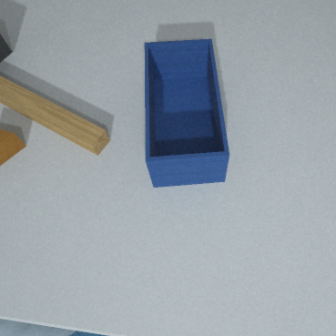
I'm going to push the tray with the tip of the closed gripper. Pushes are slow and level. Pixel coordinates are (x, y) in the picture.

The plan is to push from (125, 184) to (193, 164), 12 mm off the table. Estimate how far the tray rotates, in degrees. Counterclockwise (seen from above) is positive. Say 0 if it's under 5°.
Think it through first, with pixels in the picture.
In the picture, it goes mostly right.
The center of mass is at (183, 113). Projected to the push's height, it's at (184, 119).
The push's line passes below the center of mass.
Pushing right, below the center of mass, turns it counterclockwise.
Answer: 36
